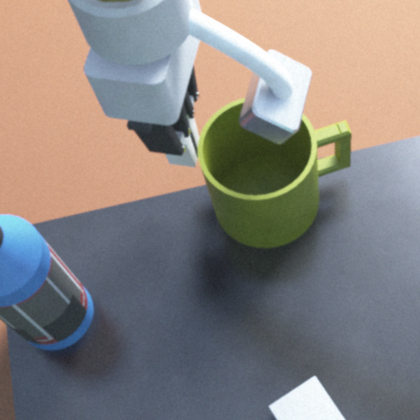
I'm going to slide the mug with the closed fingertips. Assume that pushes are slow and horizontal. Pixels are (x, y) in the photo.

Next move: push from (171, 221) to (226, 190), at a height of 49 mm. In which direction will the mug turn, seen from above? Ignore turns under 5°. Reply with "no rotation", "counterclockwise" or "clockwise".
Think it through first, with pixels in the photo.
In the photo, it goes mostly right.
The center of mass is at (270, 176). Projected to the push's height, it's at (268, 168).
The push's line passes through the center of mass.
Pushing right, through the center of mass, slides it with almost no turn.
Answer: no rotation
